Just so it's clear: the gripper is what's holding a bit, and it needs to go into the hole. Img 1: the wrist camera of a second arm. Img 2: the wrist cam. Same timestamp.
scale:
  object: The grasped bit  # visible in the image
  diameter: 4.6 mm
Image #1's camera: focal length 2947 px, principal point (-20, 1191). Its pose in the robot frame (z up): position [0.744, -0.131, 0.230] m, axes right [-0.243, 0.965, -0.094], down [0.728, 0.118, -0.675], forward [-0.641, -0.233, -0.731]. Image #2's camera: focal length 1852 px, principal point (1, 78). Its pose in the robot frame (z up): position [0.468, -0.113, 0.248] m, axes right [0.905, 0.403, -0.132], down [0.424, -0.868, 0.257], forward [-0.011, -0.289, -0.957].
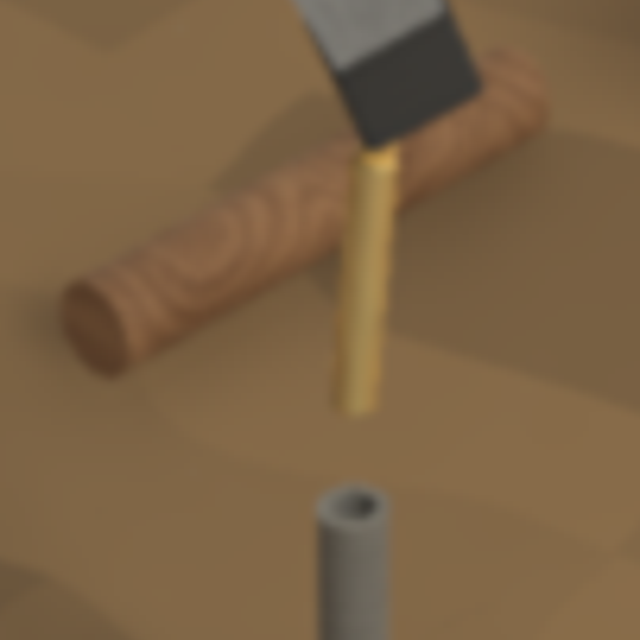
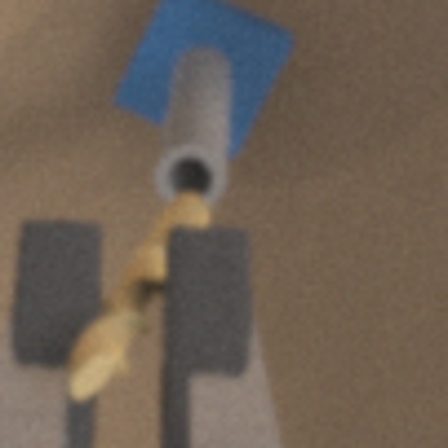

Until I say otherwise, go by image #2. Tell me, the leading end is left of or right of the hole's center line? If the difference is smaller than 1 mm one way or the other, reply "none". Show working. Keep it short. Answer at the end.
Leading end at (188, 213), hole at (190, 178)
Gap along the axis ≈ 11.7 mm
Pushed straight in, it lands at (192, 178)
Its miss has a component of 1.3 px right
Scale that way ≈ 9.14 px/mm
Offset = 1.3 / 9.14 = 0.1 mm
So: none
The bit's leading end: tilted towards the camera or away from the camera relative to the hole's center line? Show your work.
Leading end at (188, 213)
50 mm back along its center line: (107, 350)
If it were straight, that would be at (165, 420)
The difference has a component of 58.5 px towards the camera
At about 11.67 px/mm, that's 58.5 / 11.67 = 5.0 mm
Its back end leans asin(5.0 / 50) = 6° that way, so its leading end points away from the camera
So: away
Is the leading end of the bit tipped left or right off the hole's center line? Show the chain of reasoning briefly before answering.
Leading end at (188, 213)
50 mm back along its center line: (107, 350)
If it were straight, that would be at (165, 420)
The difference has a component of 65.6 px left
At about 12.85 px/mm, that's 65.6 / 12.85 = 5.1 mm
Its back end leans asin(5.1 / 50) = 6° that way, so its leading end points right
So: right
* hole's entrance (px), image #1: (353, 506)
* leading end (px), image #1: (353, 408)
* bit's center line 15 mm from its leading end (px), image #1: (365, 263)
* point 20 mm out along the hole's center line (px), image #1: (352, 333)
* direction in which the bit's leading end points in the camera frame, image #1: [0.00, 0.76, 0.65]
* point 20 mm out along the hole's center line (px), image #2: (183, 239)
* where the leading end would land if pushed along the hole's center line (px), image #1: (353, 507)
